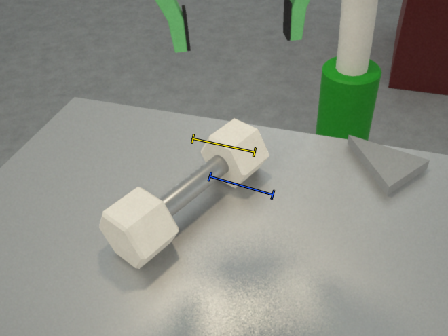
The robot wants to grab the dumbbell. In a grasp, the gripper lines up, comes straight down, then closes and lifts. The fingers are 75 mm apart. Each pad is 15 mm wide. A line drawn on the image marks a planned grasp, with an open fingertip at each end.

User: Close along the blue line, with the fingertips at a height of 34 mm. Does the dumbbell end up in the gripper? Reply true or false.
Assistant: false
